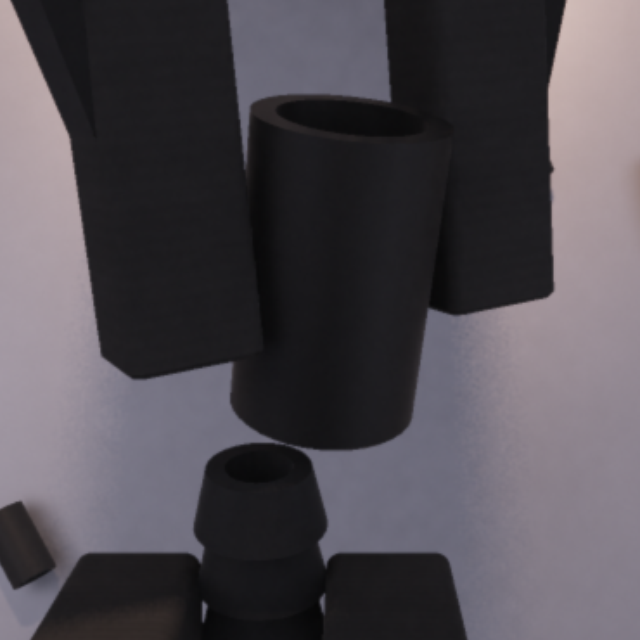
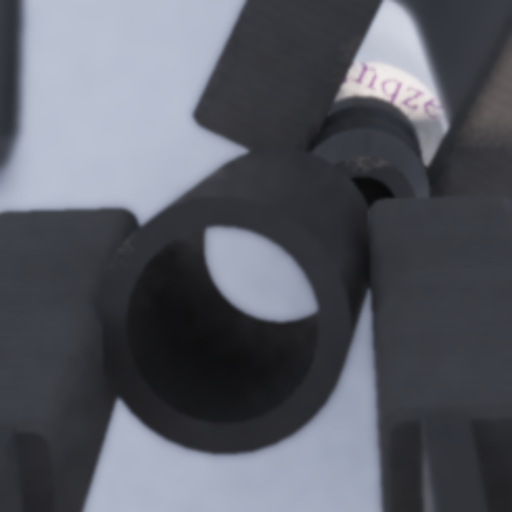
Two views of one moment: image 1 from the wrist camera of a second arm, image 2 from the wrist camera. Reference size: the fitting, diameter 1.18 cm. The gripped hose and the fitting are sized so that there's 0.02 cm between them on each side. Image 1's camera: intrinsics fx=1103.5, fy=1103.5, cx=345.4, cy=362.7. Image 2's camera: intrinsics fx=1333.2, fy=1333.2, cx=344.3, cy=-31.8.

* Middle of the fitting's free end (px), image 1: (258, 466)
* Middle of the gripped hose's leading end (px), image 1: (321, 406)
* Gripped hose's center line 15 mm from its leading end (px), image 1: (338, 246)
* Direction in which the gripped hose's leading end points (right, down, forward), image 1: [-0.10, 0.90, 0.42]
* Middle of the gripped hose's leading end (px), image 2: (278, 245)
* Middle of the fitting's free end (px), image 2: (362, 210)
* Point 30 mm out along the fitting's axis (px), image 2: (363, 333)
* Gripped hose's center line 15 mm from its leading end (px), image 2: (249, 287)
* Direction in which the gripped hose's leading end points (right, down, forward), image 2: [0.09, 0.01, 1.00]
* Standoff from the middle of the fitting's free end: 3.4 mm
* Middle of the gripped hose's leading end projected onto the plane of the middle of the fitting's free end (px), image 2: (281, 234)
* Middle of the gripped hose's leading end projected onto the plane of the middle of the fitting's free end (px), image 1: (321, 441)
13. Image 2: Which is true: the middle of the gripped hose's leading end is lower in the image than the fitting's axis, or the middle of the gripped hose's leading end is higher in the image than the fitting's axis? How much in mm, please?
2.1 mm lower
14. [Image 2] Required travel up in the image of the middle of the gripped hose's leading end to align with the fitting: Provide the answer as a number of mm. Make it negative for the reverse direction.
2.1
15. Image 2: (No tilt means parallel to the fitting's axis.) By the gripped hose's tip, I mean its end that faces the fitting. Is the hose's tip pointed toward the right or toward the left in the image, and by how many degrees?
Toward the right, 4°
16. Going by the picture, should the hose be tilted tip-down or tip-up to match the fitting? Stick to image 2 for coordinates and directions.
tip-up
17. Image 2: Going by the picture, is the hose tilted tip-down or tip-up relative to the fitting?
tip-down
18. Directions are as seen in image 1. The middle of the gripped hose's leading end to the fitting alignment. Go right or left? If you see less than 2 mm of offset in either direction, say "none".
Left
